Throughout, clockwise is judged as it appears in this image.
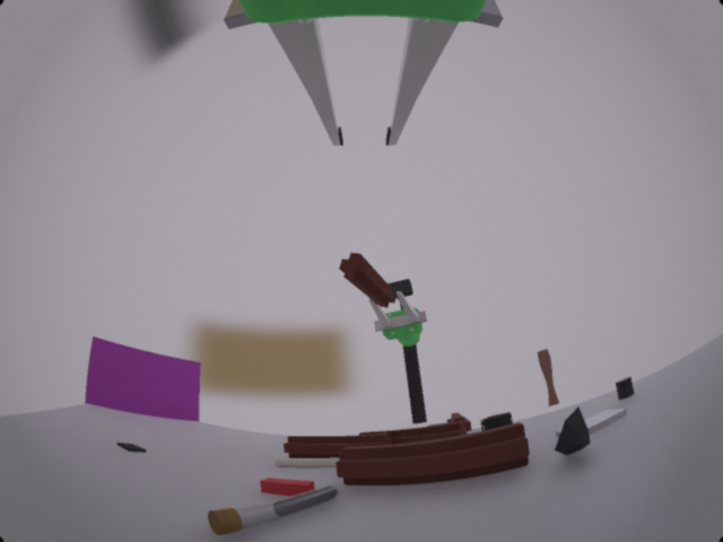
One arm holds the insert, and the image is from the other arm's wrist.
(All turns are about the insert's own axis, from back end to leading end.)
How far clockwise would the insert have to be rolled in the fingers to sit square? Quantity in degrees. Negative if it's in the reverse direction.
-23

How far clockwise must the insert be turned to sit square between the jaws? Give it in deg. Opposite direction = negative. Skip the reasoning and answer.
-23

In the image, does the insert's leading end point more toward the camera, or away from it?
Toward
